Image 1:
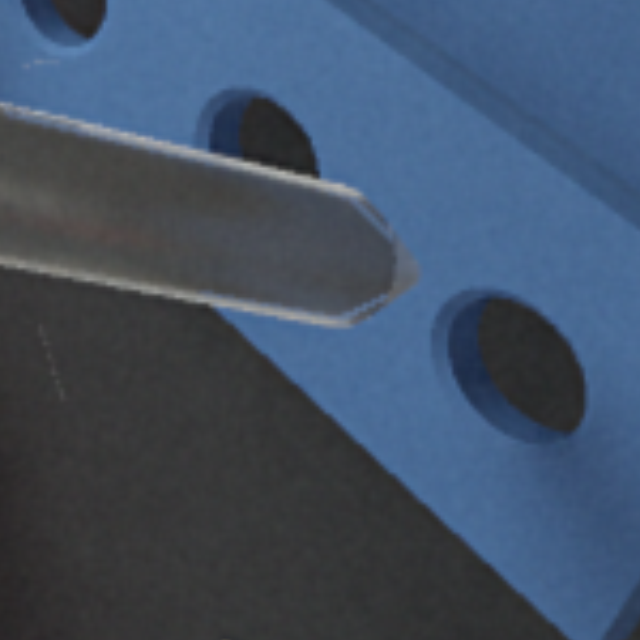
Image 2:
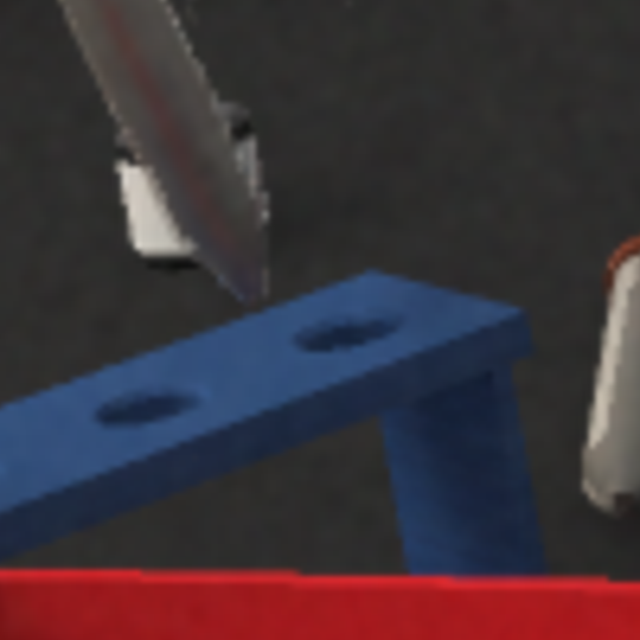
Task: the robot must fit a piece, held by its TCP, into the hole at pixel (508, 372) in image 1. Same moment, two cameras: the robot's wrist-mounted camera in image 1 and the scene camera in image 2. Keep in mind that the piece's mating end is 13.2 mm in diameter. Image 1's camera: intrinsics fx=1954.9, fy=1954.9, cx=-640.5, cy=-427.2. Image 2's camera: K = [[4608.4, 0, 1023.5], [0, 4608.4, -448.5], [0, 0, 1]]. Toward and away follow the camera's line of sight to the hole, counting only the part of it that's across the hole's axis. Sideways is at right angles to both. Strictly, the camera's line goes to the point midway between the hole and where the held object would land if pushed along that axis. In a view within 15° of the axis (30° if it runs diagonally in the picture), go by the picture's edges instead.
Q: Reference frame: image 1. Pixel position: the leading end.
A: (405, 270)
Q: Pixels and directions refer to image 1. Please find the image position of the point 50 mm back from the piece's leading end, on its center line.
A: (58, 195)
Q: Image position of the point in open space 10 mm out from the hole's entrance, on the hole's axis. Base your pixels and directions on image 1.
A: (445, 395)
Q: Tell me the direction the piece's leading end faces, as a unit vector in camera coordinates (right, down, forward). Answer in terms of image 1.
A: [0.84, 0.29, 0.45]
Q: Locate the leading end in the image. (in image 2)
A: (257, 298)
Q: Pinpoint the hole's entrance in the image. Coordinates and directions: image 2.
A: (347, 330)
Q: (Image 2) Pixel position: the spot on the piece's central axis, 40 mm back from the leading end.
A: (130, 35)
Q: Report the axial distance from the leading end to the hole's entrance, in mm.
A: 6.9 mm
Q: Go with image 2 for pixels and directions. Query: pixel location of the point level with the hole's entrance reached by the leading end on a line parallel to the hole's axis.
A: (266, 346)
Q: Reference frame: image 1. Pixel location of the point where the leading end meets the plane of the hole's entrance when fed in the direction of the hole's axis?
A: (447, 257)
